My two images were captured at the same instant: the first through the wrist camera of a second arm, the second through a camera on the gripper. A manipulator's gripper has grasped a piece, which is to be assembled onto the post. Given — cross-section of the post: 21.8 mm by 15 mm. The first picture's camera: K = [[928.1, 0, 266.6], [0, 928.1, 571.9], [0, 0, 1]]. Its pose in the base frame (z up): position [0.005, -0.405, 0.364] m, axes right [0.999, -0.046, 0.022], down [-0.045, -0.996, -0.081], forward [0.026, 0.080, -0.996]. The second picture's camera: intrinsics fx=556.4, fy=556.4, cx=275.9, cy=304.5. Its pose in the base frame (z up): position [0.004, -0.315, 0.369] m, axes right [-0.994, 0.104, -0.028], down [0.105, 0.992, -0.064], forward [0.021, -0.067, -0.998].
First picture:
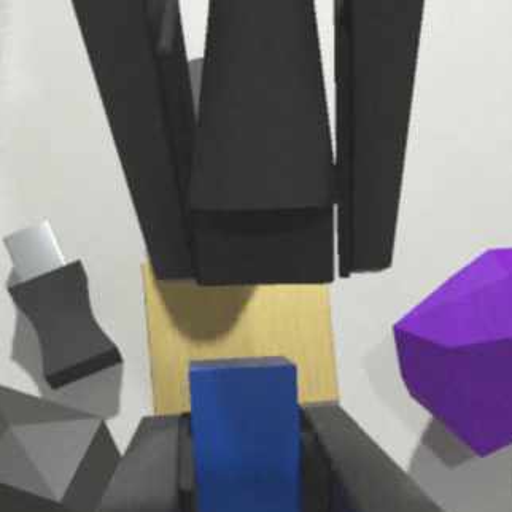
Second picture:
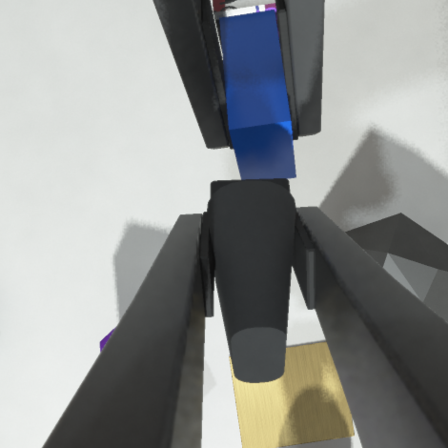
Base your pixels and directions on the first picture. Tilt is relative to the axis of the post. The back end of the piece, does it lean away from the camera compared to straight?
No
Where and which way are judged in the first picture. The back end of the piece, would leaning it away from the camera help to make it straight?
Yes
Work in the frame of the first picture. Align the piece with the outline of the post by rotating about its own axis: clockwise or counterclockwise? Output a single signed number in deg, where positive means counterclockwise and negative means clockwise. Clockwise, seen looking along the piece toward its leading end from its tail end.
7
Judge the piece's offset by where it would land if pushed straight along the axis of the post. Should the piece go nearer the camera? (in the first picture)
Yes
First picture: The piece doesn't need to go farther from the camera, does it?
No, it doesn't.
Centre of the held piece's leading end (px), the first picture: (270, 273)
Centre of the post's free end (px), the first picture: (239, 362)
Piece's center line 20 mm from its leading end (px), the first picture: (267, 127)
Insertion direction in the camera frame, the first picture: [0.05, 0.96, 0.28]
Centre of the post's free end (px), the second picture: (264, 155)
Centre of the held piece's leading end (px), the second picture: (250, 215)
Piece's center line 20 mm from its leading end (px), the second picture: (254, 277)
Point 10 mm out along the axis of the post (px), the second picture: (268, 187)
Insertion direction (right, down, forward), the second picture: [-0.10, -0.90, 0.42]
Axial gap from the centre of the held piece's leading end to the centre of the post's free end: 13 mm
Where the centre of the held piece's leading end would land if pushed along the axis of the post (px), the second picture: (246, 176)
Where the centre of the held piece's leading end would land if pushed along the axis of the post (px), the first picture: (274, 357)
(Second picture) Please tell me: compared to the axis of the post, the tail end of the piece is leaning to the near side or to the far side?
Near side
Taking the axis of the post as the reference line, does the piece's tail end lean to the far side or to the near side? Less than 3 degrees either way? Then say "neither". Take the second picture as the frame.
Near side
